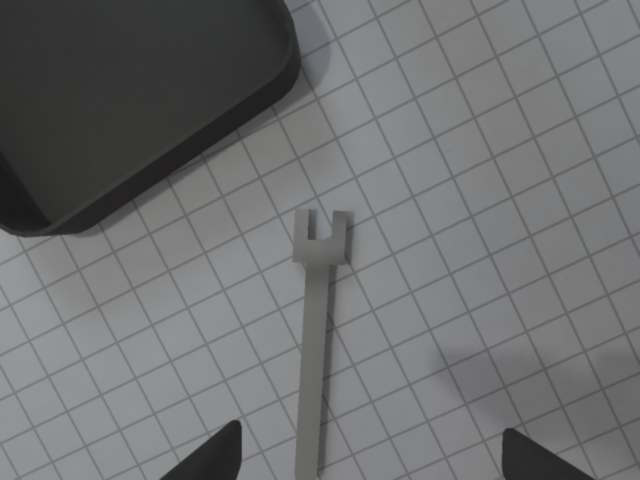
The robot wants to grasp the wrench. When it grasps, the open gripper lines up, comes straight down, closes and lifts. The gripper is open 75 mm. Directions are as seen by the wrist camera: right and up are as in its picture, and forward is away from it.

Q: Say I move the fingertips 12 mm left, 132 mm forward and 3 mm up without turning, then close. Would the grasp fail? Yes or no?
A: No
